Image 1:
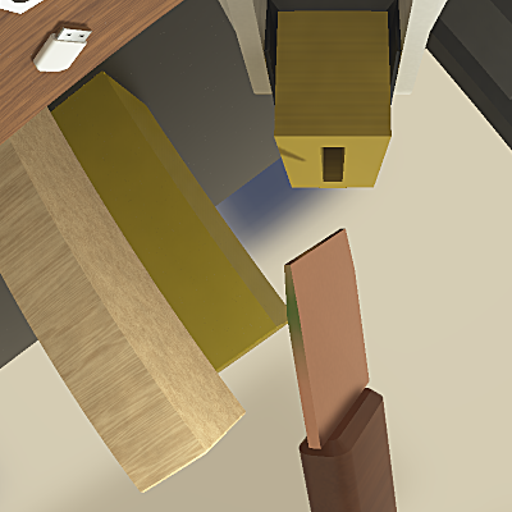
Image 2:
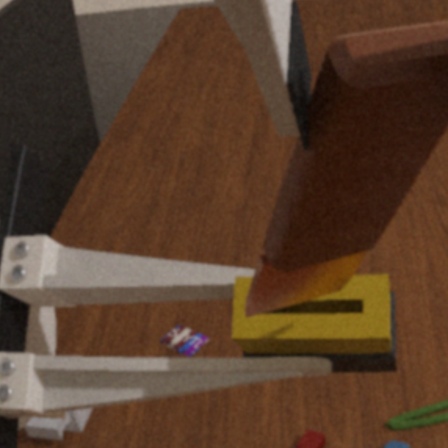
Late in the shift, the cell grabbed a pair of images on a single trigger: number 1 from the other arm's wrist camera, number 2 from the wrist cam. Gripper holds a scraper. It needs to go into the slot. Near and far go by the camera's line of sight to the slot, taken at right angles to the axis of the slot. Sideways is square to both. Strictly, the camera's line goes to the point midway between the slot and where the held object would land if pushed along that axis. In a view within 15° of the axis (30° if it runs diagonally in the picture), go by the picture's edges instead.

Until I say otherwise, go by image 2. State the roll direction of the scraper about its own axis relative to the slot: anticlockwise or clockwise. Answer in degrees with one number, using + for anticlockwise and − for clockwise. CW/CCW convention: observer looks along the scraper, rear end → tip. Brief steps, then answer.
Across its tip, its midline runs from (245, 315) to (339, 289)
Matched to the slot, that would run from (242, 297) to (343, 306)
So it's rolled about 22° anticlockwise
Answer: +22
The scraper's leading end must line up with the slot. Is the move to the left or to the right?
Right
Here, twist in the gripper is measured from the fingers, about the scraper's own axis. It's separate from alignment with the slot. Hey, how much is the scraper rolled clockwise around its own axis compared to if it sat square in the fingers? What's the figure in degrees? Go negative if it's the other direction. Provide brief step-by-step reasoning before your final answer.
Across its tip, its midline runs from (245, 315) to (339, 289)
Square in the fingers, that would run from (242, 296) to (343, 307)
So it's rolled about 23° anticlockwise
Answer: -23
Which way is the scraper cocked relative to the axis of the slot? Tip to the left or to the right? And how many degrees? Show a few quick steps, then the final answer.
Tip at (293, 302)
50 mm back along its center line: (341, 199)
If it were straight, that would be at (255, 229)
The difference has a component of 91.2 px to the right
At about 5.57 px/mm, that's 91.2 / 5.57 = 16.4 mm
Its rear end leans asin(16.4 / 50) = 19° that way, so its tip points to the left
Answer: Left, 19 deg
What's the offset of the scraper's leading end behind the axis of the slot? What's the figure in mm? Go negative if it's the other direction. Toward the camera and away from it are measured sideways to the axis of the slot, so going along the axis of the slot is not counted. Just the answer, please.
-1.1
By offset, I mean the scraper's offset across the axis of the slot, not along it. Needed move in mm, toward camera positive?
-1.1 mm
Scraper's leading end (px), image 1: (318, 244)
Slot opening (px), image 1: (332, 166)
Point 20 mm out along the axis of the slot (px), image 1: (332, 283)
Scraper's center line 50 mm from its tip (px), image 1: (354, 495)
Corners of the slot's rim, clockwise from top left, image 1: (320, 147), (345, 147), (342, 181), (323, 181)
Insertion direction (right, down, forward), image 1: [0.00, -0.96, 0.27]
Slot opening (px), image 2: (310, 306)
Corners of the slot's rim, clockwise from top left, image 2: (258, 300), (363, 298), (363, 313), (257, 314)
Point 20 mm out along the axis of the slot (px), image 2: (300, 285)
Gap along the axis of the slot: 13.7 mm
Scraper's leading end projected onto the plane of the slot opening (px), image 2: (300, 316)
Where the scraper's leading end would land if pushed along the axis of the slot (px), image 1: (318, 163)
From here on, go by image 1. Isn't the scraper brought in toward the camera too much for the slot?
Yes
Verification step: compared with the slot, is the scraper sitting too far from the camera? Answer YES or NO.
NO
